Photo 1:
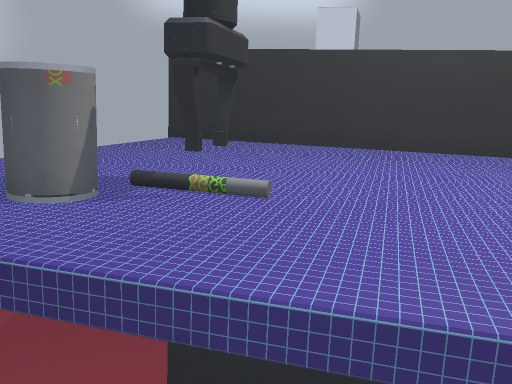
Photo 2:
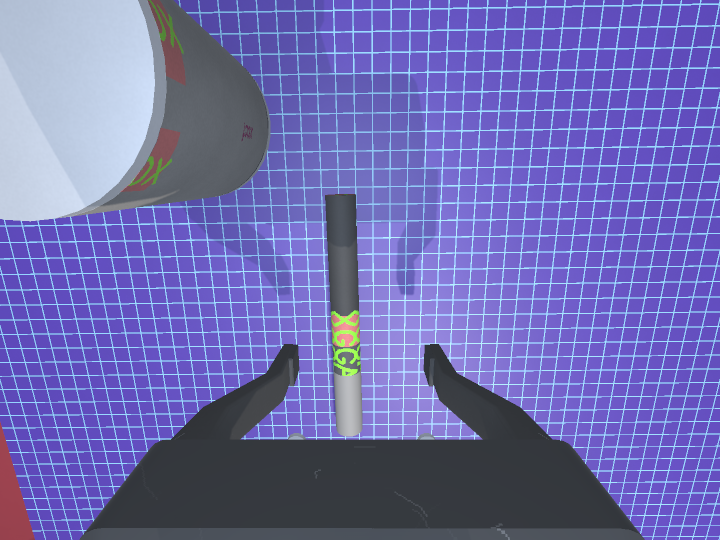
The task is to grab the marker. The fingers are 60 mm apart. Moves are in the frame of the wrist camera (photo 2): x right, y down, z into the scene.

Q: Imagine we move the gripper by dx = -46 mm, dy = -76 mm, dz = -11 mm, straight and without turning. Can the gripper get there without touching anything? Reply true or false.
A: false

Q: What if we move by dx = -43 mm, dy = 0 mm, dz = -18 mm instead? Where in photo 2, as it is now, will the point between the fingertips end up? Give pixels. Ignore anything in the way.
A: (261, 367)
